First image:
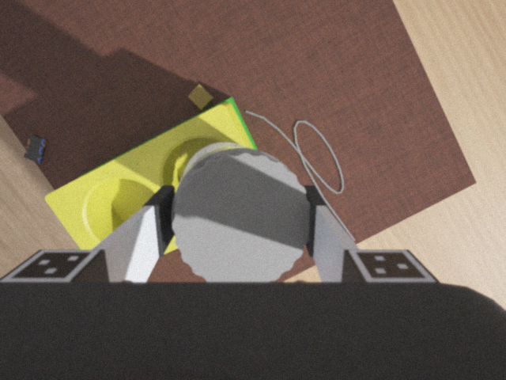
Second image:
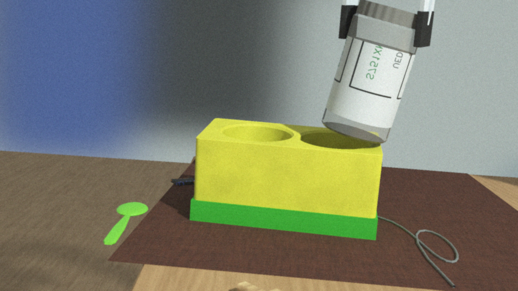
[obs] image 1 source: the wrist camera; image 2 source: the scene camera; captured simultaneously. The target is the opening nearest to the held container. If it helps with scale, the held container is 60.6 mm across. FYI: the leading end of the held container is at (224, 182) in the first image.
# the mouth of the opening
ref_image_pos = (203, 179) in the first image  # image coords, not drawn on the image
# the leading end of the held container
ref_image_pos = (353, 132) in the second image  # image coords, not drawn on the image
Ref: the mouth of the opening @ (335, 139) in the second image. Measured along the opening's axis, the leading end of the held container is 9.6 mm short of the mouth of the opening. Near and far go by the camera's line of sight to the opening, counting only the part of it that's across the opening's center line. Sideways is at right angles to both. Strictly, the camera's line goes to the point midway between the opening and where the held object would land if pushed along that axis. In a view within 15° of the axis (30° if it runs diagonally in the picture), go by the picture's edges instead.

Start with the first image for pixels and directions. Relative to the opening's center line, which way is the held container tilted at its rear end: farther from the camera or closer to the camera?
closer
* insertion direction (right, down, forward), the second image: [-0.06, 0.96, 0.26]
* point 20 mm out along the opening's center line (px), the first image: (199, 187)
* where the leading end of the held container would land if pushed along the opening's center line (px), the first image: (225, 179)
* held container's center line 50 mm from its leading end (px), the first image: (230, 195)
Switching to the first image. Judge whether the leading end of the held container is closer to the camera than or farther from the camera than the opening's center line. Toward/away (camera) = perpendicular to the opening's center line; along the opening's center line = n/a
closer
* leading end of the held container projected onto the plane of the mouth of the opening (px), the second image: (352, 142)
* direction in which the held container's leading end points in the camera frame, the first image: [-0.17, -0.18, 0.97]
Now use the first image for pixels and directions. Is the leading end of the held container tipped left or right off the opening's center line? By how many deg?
left, 6°
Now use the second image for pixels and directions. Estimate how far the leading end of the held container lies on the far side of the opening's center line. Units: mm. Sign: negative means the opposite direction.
-7.1
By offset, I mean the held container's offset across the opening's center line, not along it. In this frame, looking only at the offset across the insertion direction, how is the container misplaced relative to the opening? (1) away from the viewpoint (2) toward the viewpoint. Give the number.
2
